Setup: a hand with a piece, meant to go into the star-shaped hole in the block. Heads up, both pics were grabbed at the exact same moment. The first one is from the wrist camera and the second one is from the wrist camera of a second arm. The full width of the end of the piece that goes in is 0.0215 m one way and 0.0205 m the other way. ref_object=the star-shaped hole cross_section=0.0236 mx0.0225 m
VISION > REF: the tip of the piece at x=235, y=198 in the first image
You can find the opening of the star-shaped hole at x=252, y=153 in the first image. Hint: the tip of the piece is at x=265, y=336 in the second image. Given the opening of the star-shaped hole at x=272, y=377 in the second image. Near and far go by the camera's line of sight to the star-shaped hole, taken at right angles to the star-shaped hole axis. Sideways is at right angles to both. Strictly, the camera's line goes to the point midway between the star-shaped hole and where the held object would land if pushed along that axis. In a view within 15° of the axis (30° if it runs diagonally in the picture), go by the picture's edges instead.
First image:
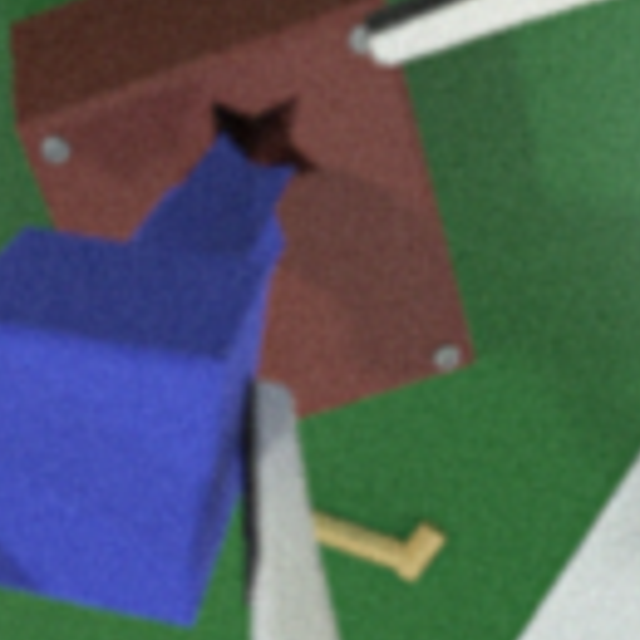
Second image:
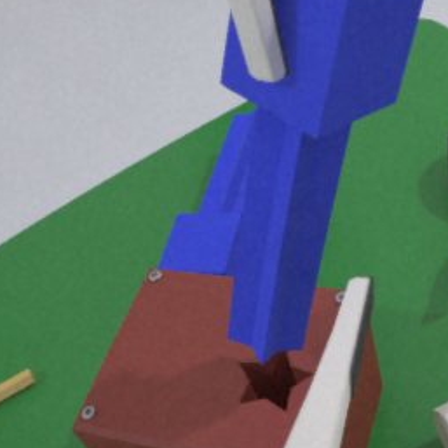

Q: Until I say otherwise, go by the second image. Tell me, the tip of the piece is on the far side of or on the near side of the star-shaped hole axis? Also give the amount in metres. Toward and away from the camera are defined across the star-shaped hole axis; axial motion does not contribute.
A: 0.005 m to the far side

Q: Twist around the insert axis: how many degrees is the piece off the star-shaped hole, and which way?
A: 23°, clockwise

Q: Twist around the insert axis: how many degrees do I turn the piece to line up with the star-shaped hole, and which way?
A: 23°, counterclockwise

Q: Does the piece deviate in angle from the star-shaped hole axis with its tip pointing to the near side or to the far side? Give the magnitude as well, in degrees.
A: 2° to the near side

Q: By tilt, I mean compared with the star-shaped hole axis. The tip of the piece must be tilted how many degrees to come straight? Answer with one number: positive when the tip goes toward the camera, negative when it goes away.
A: -2°

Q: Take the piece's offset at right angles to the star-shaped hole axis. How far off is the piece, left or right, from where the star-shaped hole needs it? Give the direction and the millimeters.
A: 3 mm right

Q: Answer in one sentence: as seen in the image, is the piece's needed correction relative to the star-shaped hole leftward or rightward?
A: Its needed correction is leftward.

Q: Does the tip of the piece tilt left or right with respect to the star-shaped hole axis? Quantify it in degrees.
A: 21° left

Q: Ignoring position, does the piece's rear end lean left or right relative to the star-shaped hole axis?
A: right
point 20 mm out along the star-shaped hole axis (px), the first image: x=272, y=202
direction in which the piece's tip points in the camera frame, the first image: [0.27, -0.34, 0.90]
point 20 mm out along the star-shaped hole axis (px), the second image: x=256, y=337
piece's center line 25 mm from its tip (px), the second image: x=276, y=269
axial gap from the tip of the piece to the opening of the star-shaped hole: 0.013 m
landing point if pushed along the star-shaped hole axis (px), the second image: x=275, y=363
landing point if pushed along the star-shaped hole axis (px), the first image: x=224, y=166
